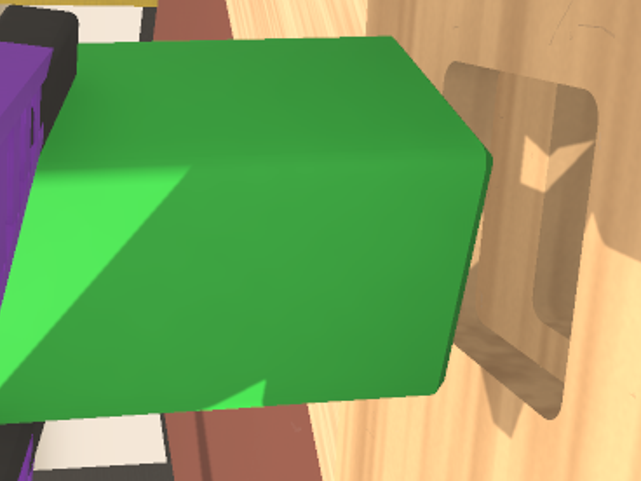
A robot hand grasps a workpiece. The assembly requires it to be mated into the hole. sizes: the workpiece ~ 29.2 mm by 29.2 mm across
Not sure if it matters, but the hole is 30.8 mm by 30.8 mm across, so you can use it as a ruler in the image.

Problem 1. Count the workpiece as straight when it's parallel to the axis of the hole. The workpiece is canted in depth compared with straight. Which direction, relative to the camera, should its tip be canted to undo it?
Away from the camera
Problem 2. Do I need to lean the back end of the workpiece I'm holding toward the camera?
Yes.
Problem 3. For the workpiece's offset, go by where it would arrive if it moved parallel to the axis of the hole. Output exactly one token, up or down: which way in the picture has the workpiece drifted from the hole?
up
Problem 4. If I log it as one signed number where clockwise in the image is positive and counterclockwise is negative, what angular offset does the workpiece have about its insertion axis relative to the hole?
17.5°
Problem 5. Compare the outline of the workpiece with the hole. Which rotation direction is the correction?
Counterclockwise
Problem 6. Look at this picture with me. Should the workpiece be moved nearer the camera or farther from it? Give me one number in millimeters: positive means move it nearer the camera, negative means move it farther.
+7.2 mm
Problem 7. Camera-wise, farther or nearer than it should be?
Farther
